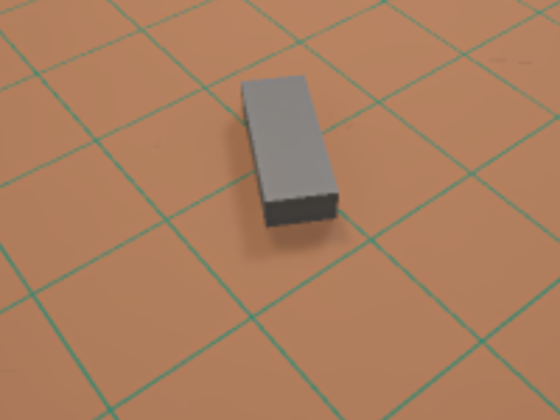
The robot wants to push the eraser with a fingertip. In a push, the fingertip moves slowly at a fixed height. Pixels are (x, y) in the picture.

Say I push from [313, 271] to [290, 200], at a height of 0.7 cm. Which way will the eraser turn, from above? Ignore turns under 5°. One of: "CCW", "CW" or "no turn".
no turn
